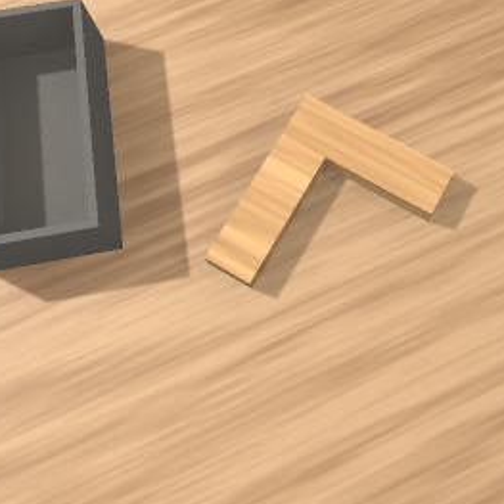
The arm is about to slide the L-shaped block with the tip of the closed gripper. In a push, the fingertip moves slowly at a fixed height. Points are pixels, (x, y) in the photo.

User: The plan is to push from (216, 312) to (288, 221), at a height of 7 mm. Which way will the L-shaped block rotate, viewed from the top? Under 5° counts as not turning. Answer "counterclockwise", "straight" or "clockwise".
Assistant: straight
